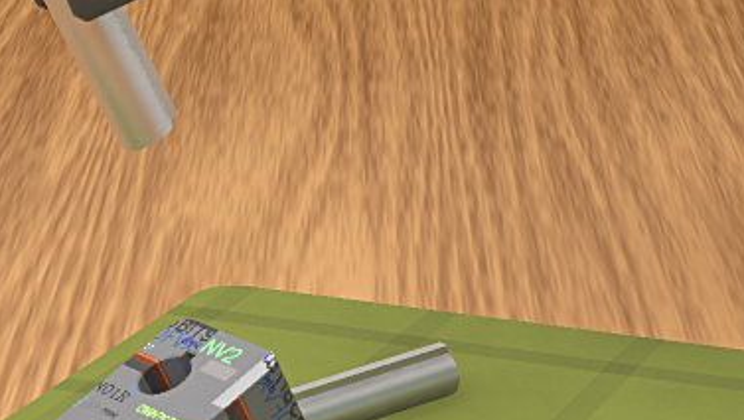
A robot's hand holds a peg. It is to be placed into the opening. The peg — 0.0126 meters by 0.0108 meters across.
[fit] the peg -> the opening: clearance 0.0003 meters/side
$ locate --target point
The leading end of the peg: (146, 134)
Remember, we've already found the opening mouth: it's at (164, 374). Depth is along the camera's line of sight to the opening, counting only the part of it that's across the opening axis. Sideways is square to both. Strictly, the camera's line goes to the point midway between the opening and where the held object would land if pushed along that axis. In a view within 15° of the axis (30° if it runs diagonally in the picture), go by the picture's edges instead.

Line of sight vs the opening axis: 57 degrees
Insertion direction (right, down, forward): [0.29, 0.77, 0.57]
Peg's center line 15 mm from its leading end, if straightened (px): (116, 70)
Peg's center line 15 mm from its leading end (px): (113, 69)
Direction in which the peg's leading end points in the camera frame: [0.35, 0.79, 0.51]
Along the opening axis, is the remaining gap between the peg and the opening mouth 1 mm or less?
No
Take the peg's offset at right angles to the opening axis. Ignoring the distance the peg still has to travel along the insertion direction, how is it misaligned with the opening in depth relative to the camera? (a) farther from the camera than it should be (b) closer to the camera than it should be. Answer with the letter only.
a
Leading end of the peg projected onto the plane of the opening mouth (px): (238, 326)
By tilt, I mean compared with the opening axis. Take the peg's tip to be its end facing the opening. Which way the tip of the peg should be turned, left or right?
It should be turned to the left.
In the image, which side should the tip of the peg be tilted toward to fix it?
Left
